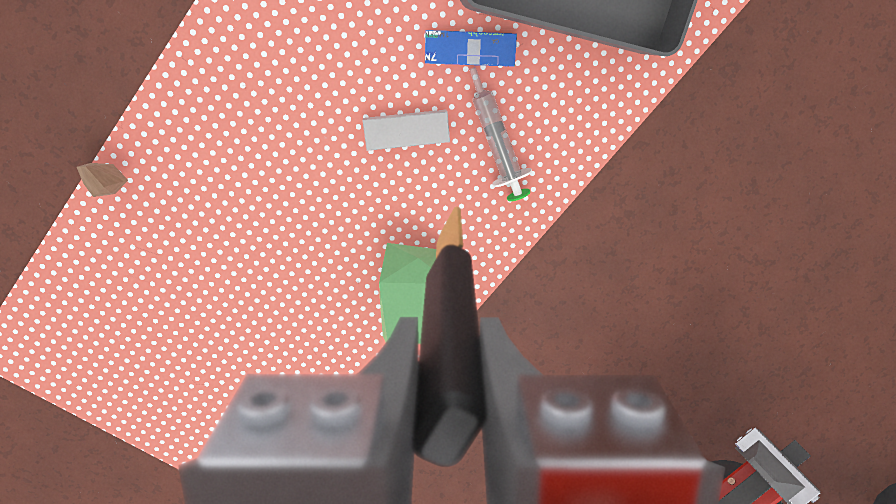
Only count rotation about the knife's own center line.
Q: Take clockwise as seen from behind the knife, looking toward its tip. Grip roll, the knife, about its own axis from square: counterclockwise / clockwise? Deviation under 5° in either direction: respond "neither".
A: Clockwise

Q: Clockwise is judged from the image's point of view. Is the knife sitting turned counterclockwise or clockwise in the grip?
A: Clockwise

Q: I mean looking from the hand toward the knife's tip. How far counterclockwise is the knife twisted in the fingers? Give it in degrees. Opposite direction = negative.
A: -28
